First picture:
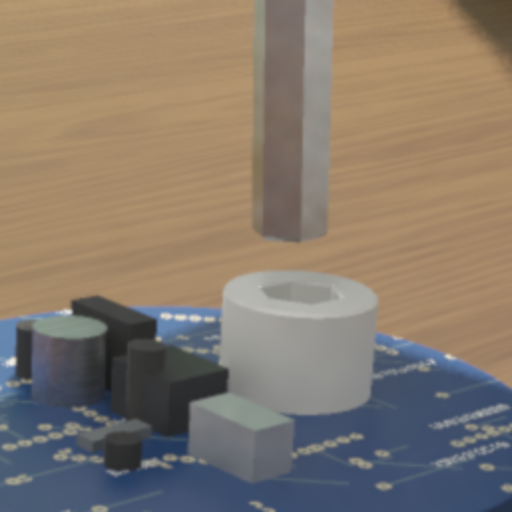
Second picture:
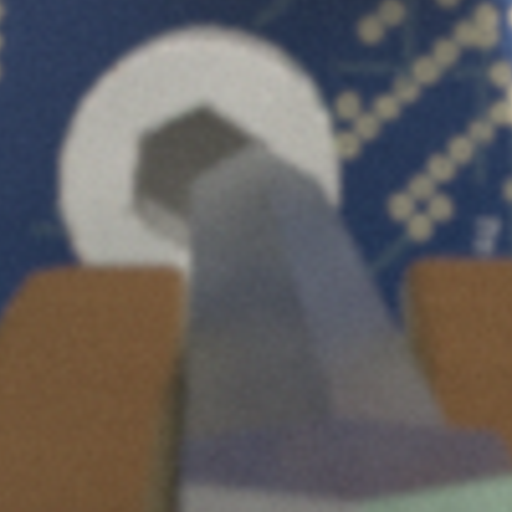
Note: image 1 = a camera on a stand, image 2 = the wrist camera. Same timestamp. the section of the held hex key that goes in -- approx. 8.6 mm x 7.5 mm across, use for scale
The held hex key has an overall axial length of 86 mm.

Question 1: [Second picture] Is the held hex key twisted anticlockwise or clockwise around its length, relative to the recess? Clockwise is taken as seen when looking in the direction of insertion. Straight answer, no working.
Anticlockwise
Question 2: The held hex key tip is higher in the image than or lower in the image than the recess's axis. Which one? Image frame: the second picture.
Lower
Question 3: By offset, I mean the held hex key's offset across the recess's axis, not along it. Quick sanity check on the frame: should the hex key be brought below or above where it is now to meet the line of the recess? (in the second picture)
Above
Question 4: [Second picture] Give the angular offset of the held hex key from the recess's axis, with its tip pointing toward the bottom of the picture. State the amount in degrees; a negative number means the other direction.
1
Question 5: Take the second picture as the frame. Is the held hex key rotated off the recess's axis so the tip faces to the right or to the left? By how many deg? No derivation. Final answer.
2° left
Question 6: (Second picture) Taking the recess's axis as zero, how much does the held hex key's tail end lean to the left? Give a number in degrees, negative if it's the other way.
-2
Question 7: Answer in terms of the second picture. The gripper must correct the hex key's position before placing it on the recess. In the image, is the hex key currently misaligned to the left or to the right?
To the right
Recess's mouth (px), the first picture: (301, 291)
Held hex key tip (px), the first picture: (289, 234)
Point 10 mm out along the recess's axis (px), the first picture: (307, 202)
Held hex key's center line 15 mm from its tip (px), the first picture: (291, 99)
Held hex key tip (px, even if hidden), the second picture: (255, 216)
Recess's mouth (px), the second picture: (199, 181)
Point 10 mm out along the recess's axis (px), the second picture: (192, 204)
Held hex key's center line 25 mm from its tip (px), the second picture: (269, 279)
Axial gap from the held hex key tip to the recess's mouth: 5.4 mm
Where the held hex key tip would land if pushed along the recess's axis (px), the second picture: (256, 203)
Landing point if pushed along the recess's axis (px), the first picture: (286, 281)
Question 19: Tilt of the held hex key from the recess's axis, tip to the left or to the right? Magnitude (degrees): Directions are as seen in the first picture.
3° right
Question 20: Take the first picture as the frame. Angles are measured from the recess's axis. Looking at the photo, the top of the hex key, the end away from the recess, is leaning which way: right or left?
left
